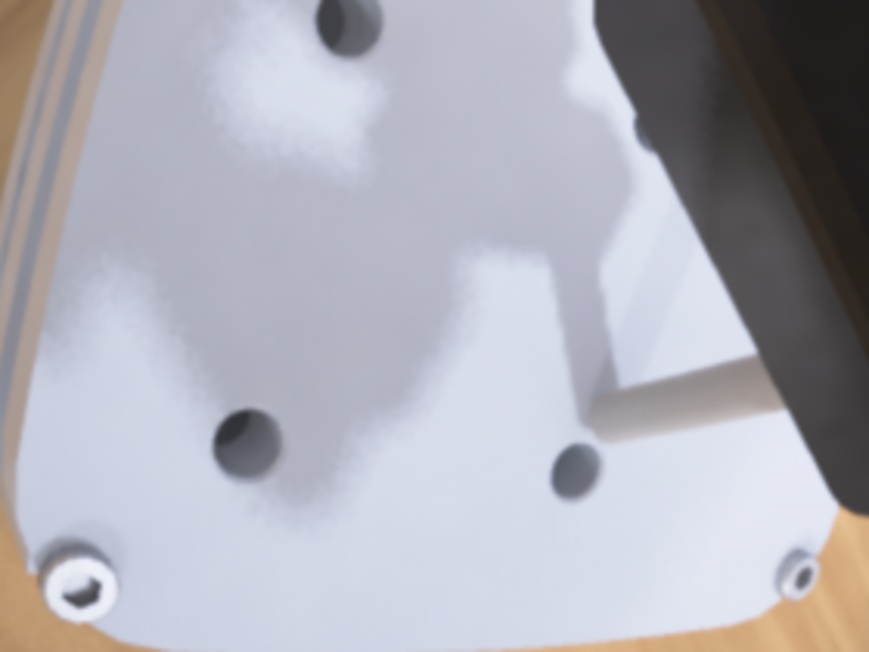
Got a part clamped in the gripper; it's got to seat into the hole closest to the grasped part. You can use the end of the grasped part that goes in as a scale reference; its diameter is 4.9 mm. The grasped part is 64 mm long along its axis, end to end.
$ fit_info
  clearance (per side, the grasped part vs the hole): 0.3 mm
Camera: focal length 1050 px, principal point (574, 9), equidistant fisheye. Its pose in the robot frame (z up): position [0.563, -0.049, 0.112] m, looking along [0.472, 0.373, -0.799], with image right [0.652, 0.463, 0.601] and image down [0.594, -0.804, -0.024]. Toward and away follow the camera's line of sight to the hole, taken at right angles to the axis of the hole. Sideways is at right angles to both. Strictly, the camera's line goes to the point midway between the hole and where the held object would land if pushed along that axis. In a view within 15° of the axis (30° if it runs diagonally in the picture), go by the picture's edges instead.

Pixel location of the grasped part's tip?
(610, 418)
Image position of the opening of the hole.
(578, 471)
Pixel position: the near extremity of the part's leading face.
(589, 409)
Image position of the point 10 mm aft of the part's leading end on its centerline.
(689, 401)
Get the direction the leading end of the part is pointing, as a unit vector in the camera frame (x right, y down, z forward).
[-0.61, 0.42, 0.67]
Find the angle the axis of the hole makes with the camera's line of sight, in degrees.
43
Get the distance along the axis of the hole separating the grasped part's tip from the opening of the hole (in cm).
0.11
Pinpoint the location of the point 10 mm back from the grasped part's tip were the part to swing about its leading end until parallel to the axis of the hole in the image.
(688, 451)
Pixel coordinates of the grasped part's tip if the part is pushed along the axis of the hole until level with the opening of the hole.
(602, 415)
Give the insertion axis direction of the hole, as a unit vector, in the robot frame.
[0.00, 0.00, -1.00]
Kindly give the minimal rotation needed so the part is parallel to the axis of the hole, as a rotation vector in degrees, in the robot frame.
[22, 10, 0]
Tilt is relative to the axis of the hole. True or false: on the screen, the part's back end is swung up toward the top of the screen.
True
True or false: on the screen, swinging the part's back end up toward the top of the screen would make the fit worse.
True
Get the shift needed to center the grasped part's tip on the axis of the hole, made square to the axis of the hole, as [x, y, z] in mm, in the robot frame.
[0.6, -5.5, 0.0]
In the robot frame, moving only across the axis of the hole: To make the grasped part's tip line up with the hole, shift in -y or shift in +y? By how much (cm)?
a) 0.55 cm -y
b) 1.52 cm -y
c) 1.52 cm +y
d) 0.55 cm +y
a
